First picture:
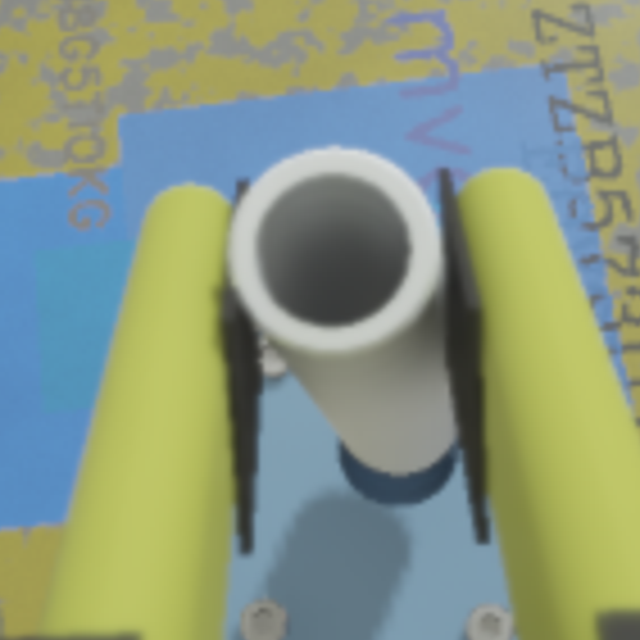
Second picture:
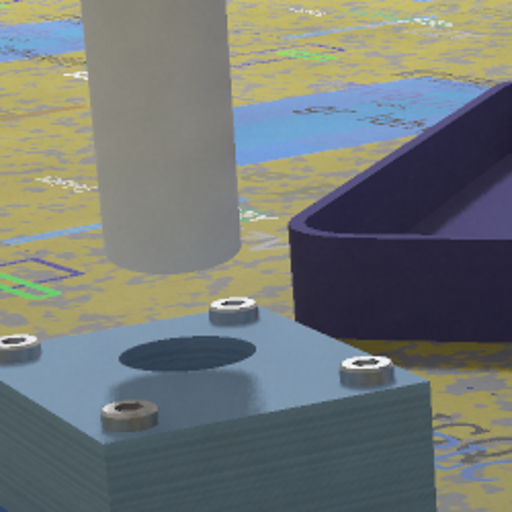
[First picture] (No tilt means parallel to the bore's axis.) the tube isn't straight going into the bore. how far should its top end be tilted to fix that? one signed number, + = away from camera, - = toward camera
+10°

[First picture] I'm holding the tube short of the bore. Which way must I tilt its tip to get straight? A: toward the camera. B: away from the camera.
A

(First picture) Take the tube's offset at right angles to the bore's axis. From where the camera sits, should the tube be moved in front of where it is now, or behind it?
in front

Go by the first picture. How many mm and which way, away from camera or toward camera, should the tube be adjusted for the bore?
1.4 mm toward the camera.

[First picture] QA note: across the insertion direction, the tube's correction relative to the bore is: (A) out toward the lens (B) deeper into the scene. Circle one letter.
A

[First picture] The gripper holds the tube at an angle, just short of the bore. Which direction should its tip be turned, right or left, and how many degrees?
Left, 3 degrees

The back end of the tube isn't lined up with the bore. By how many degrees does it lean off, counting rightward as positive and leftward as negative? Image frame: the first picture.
-3°

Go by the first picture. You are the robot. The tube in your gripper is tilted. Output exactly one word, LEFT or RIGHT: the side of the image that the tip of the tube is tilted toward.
RIGHT
